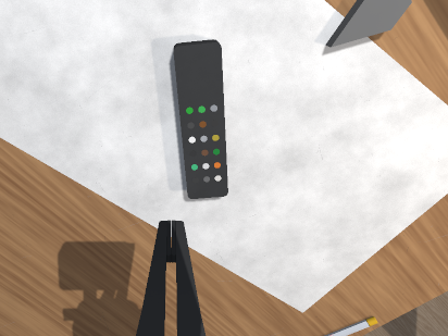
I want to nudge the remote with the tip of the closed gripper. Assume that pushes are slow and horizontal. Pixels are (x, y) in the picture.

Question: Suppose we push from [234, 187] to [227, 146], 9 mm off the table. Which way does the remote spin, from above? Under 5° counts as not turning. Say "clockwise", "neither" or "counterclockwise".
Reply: neither
